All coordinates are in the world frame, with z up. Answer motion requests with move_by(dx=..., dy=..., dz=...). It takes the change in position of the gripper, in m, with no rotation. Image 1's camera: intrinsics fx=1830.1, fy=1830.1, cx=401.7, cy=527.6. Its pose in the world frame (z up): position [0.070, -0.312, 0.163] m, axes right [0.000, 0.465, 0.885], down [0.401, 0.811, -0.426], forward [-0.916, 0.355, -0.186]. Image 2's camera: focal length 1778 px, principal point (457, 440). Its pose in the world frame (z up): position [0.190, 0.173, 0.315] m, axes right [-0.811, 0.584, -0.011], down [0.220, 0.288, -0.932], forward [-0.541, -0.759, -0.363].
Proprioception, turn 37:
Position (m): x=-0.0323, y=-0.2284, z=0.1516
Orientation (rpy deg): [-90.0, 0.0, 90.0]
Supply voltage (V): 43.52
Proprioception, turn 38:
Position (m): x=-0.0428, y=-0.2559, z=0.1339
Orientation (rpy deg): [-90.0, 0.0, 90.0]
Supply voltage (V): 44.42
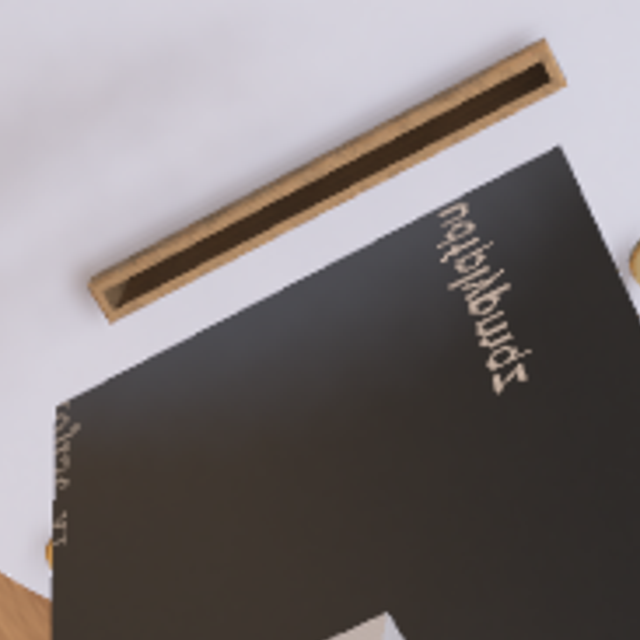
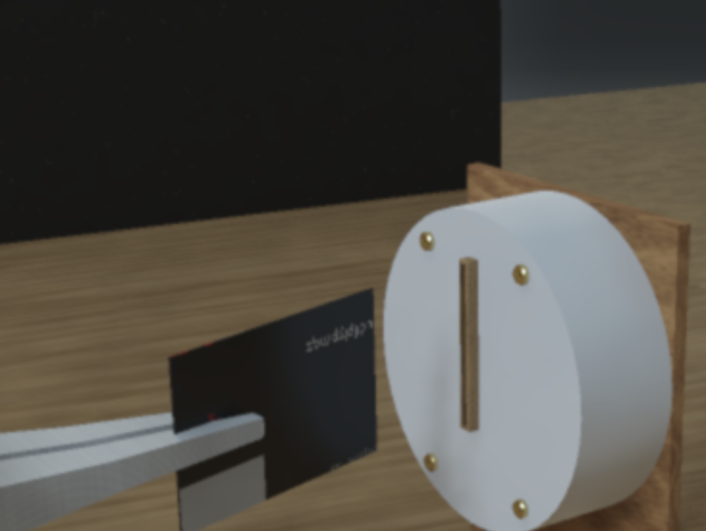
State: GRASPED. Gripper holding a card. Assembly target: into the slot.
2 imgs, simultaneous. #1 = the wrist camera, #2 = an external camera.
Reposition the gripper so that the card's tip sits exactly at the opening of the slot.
move_by(dx=-0.0348, dy=-0.0004, dz=0.0007)
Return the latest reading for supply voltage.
44.42 V
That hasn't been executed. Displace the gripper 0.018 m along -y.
move_by(dx=0.0000, dy=-0.0180, dz=0.0000)
